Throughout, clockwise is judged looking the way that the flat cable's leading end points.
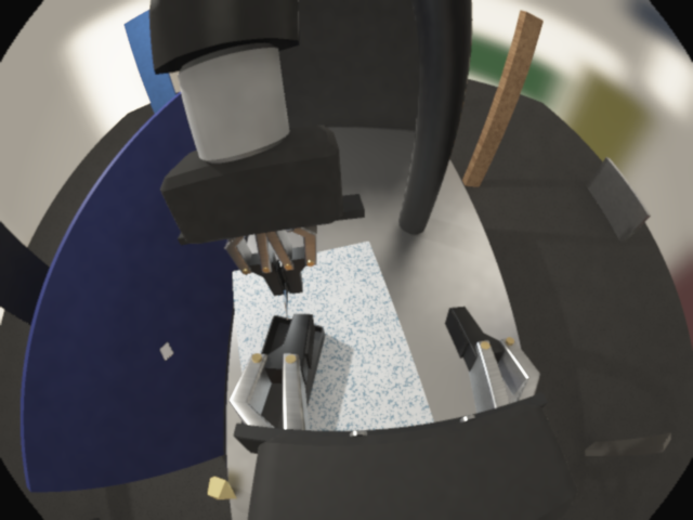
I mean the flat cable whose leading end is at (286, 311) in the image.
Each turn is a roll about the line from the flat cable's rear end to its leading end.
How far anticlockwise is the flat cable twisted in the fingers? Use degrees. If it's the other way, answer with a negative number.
9
